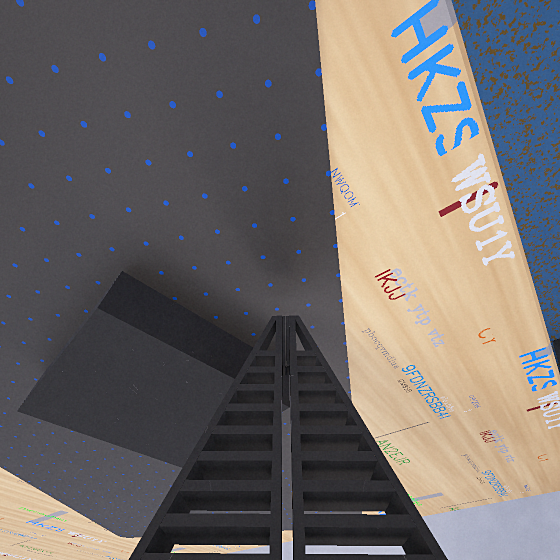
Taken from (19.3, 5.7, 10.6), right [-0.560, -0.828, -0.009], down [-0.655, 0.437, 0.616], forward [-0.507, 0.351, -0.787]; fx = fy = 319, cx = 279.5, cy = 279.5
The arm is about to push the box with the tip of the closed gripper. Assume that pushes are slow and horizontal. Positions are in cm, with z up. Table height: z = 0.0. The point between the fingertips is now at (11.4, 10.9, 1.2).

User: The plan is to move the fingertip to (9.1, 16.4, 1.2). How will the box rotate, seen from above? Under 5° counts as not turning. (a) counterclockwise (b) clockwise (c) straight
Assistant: b

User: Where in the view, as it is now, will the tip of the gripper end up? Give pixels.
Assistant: (220, 388)
